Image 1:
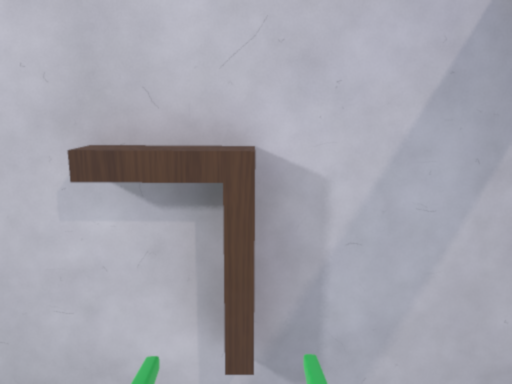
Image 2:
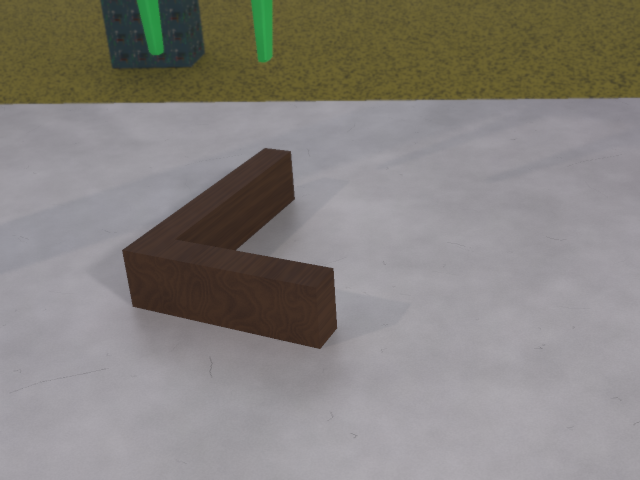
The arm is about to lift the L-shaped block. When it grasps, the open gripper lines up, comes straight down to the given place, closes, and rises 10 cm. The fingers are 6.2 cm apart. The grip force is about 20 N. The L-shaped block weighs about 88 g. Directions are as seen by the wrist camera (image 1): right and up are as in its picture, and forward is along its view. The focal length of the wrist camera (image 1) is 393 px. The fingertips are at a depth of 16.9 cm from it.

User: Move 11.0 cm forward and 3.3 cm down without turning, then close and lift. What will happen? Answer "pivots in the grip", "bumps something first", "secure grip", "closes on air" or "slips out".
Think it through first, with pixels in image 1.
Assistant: Open fingertips: (197, 341) and (285, 340)
Their height above the table: 0.8 cm
Way in: clear.
The fingers overlap it by 2.5 cm from their tips.
Width at the pads: 1.8 cm
Once gripped, the pads press on it head-on.
Weight: about 88 g
Center of mass: (208, 224), 9.1 cm horizontally from the middle of where it's gripped
The pads can hold that.
Answer: secure grip

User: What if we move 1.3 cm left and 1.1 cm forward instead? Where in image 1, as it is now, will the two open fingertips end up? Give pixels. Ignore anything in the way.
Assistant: (136, 351) and (271, 350)

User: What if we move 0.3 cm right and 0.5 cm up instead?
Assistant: (165, 351) and (309, 349)

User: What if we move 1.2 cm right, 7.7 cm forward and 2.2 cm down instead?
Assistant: (208, 344) and (307, 343)

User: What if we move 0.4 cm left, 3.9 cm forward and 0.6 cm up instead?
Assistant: (170, 318) and (287, 317)

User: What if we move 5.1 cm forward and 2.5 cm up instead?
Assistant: (181, 278) and (292, 276)

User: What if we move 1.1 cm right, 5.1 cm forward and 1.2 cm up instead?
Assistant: (201, 301) and (311, 300)
